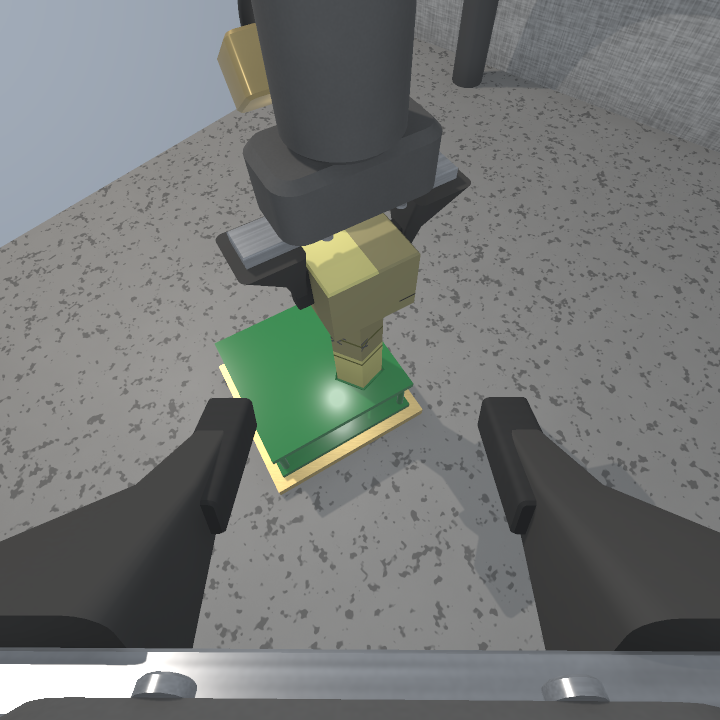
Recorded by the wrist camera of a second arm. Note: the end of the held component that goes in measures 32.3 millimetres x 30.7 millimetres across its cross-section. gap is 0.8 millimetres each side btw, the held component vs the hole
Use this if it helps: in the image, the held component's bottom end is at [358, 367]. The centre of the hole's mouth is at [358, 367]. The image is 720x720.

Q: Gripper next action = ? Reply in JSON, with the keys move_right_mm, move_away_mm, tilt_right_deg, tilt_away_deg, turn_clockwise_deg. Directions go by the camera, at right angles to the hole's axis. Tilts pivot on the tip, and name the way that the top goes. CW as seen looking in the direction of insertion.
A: {"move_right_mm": 0.0, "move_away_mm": -0.1, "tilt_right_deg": 0, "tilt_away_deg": 0, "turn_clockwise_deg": 0}
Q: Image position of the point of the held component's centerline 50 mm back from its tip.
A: [355, 328]
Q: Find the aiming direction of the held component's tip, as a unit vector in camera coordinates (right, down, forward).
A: [0.03, 0.49, 0.87]
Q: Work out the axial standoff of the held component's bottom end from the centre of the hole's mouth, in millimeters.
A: 0.2 mm
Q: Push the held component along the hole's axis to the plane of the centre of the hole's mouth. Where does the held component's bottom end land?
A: [358, 367]
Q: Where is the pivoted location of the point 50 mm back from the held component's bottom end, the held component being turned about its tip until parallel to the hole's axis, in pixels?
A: [355, 328]
